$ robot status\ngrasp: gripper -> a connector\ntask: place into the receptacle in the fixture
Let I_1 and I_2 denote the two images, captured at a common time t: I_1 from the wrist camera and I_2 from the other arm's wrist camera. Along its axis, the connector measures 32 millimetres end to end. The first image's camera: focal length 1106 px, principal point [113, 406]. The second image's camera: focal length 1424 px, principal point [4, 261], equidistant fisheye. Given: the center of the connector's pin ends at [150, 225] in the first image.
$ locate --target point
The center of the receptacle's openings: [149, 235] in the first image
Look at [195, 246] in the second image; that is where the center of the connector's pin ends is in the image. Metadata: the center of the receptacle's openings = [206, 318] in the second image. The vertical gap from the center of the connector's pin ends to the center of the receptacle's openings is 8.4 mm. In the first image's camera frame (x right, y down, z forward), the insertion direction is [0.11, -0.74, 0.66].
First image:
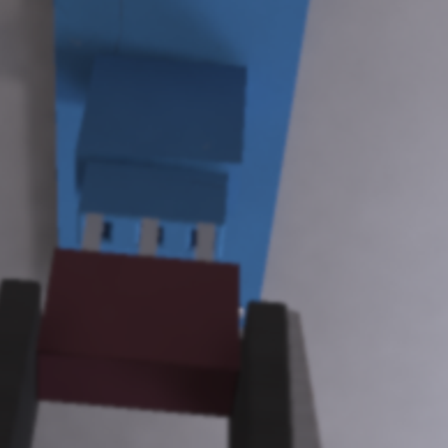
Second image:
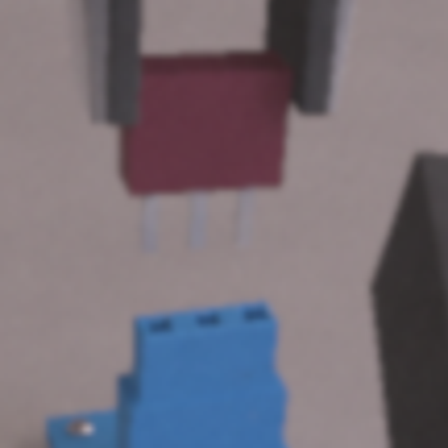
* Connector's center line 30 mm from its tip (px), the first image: [136, 373]
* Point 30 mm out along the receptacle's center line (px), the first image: [130, 377]
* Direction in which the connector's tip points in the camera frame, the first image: [0.08, -0.73, 0.68]
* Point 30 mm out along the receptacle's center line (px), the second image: [214, 152]
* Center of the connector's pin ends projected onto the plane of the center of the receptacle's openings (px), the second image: [193, 289]
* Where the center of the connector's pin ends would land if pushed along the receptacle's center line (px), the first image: [154, 189]
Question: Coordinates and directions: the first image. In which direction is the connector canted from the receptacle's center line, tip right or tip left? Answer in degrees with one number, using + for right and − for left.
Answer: -2
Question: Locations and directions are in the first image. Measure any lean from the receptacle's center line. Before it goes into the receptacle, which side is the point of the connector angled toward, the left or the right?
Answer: It's angled toward the left.
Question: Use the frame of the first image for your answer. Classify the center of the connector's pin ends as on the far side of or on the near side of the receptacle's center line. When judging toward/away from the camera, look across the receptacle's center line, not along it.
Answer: Near side
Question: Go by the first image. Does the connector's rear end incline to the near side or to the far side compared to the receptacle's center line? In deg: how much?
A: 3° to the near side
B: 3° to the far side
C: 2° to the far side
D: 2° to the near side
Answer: D
